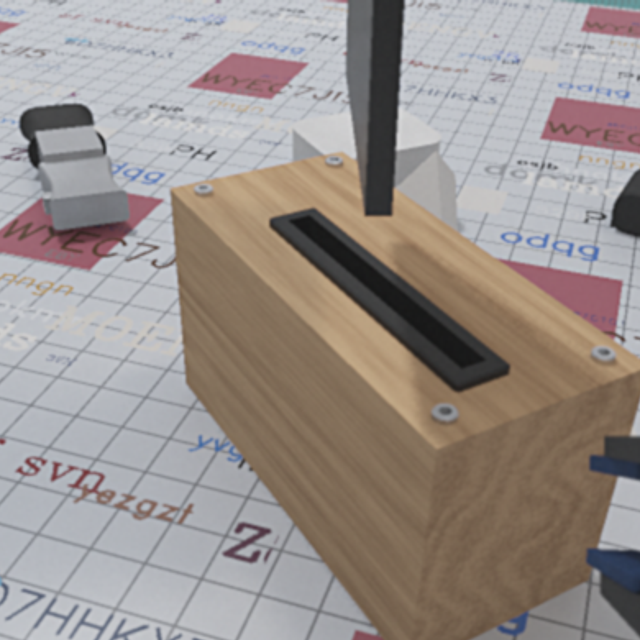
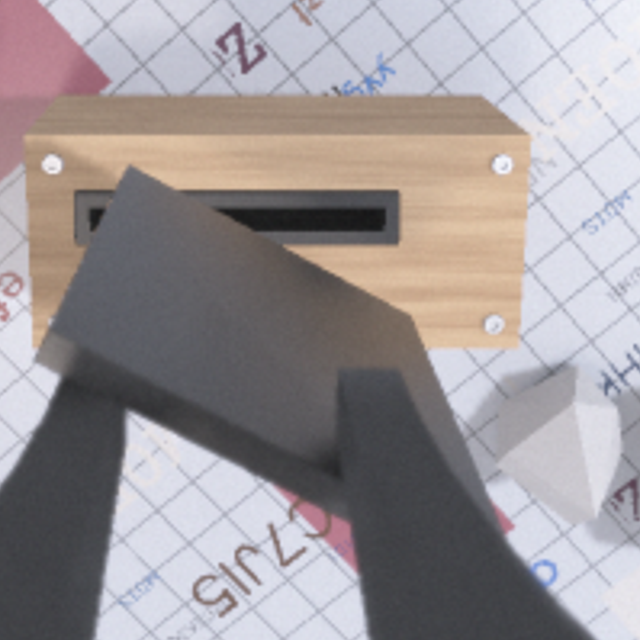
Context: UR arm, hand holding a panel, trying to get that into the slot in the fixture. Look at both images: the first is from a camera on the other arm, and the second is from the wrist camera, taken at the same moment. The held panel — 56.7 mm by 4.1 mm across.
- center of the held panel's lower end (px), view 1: (365, 136)
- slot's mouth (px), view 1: (376, 282)
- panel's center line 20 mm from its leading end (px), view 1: (370, 12)
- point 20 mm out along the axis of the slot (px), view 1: (383, 179)
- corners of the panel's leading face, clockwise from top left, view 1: (345, 75), (366, 75), (392, 217), (364, 217)
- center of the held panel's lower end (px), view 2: (266, 250)
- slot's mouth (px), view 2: (237, 219)
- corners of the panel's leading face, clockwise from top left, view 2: (128, 163), (410, 314), (399, 334), (117, 184)
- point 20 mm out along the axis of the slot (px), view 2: (237, 245)
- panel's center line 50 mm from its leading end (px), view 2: (272, 335)
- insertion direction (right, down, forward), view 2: [0.00, -0.26, 0.96]
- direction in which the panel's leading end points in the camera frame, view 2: [0.01, -0.24, 0.97]
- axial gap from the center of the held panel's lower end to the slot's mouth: 26 mm
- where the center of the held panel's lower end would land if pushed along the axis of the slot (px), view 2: (262, 215)
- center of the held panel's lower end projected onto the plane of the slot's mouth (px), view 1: (358, 271)
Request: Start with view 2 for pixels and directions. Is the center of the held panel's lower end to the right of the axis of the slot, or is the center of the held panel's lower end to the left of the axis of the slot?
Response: right
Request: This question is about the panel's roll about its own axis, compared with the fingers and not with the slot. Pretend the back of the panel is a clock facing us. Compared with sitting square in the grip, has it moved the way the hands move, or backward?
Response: It has moved the way the hands move, 29°.
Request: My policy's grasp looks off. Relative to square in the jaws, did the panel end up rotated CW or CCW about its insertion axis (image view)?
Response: CW
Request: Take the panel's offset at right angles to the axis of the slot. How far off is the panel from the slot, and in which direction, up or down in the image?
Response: 1 mm up
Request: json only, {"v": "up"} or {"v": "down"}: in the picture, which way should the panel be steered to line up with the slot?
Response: {"v": "down"}
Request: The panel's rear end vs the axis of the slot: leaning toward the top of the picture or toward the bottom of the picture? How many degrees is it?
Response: up, 1°
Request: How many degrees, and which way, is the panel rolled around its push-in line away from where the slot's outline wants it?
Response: 29° clockwise.
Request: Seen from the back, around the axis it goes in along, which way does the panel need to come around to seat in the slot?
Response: Counterclockwise
